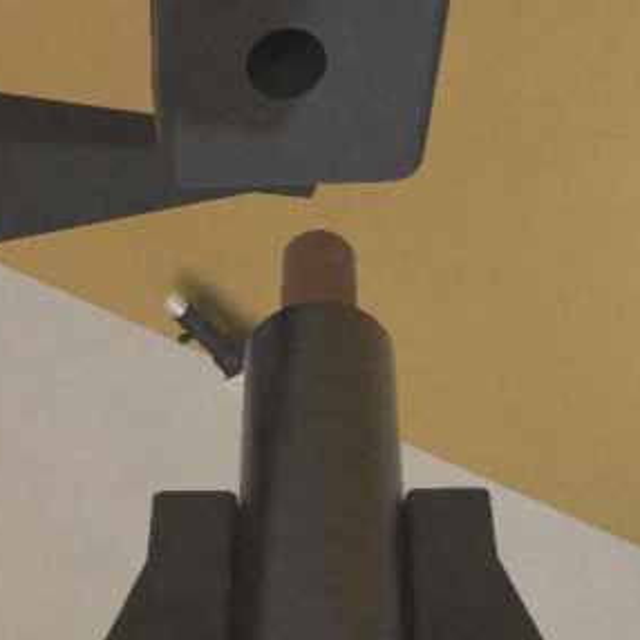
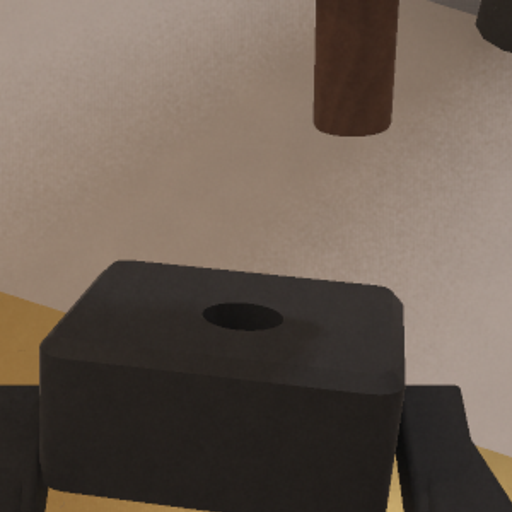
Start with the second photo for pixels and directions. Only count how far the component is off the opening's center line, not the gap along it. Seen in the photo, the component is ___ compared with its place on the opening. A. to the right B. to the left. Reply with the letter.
A

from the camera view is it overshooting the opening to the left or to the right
to the right

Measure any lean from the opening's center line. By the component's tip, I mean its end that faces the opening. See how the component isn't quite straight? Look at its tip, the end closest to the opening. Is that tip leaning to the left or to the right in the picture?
Right

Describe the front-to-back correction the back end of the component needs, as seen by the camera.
Leaning away from the camera
